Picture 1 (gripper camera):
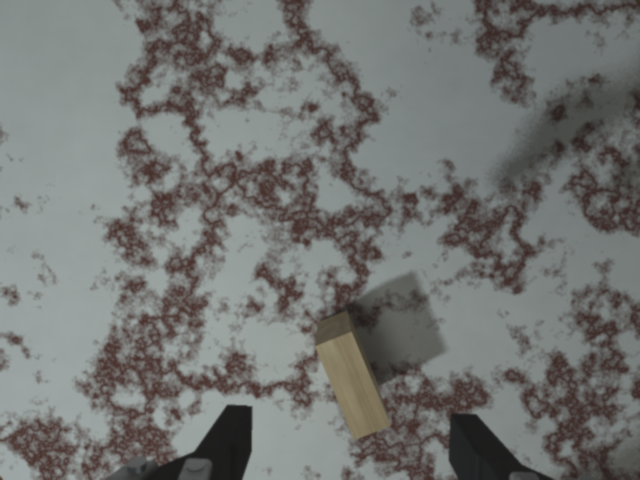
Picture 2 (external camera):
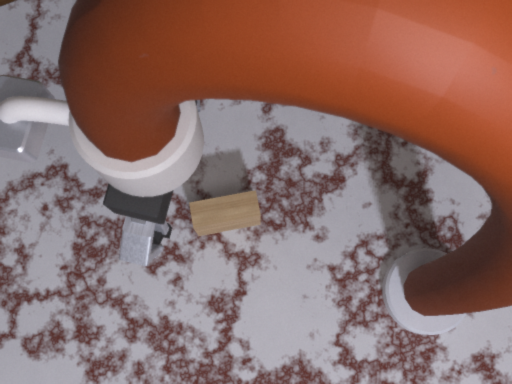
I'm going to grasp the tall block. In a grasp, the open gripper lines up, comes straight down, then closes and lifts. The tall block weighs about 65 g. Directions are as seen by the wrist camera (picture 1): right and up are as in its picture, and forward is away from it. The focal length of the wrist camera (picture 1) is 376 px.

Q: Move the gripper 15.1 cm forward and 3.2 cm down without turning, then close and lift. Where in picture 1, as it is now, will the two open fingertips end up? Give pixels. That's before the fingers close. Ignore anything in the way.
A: (288, 370) and (380, 374)

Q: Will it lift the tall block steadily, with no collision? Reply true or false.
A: true
